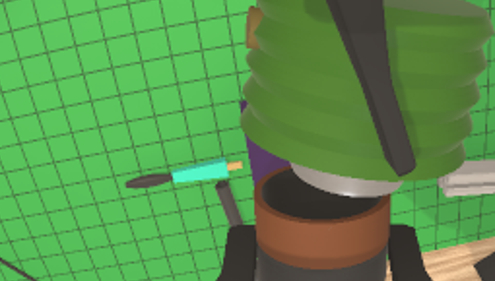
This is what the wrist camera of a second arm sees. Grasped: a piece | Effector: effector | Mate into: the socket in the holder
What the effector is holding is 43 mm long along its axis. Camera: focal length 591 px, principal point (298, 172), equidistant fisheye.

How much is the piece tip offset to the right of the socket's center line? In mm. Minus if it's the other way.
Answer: 5.7
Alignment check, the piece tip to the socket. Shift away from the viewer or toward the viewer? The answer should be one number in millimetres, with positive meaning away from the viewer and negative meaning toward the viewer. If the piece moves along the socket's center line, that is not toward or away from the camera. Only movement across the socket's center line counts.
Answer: -5.1
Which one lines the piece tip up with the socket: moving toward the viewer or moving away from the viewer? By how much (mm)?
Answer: Toward, 5.1 mm
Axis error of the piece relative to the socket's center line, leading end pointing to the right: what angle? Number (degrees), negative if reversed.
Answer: -8
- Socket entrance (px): (322, 189)
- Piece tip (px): (346, 170)
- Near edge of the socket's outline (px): (320, 219)
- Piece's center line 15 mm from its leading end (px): (357, 111)
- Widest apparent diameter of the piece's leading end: 110 px
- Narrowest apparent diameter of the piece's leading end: 45 px
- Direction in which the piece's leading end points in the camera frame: [-0.12, 0.90, 0.42]
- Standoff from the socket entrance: 2.4 mm
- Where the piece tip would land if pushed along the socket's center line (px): (346, 180)
